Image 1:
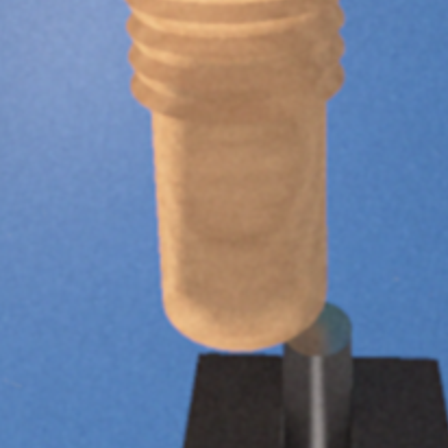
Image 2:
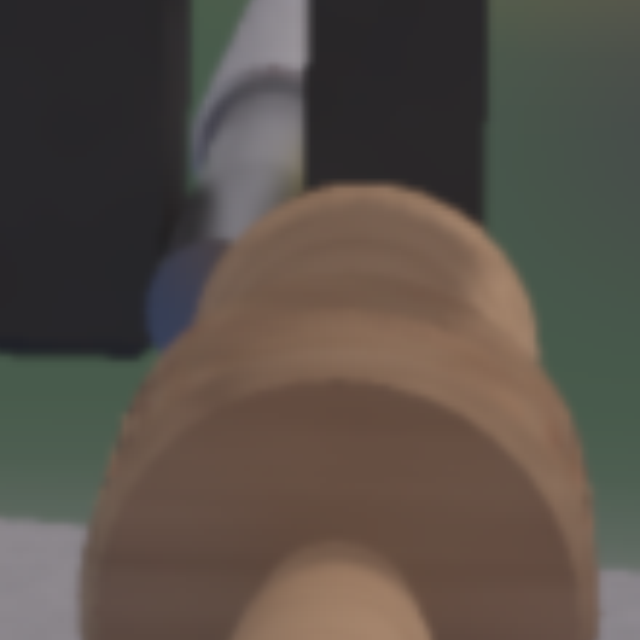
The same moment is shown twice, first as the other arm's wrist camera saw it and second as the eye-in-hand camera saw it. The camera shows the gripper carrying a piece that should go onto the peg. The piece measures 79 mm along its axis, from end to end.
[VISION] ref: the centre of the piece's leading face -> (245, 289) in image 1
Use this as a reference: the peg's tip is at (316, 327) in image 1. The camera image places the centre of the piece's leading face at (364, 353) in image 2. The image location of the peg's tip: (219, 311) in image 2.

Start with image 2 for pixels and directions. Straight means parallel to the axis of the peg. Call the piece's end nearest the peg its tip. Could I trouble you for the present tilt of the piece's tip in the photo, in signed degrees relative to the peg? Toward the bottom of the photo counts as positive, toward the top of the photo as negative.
-3°

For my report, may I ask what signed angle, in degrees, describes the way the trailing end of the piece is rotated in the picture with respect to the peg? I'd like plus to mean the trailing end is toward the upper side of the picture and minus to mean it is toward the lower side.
-3°
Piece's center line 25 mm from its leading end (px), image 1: (237, 57)

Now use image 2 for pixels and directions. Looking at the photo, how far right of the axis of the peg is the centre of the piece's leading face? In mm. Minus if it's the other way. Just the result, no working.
7

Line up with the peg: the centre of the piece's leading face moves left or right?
Left
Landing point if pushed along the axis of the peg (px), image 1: (246, 317)

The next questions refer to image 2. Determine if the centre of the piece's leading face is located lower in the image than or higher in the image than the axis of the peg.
Lower
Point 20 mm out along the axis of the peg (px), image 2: (186, 411)

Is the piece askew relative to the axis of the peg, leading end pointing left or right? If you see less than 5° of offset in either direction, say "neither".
neither
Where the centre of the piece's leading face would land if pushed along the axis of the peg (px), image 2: (366, 337)
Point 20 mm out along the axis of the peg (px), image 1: (316, 151)
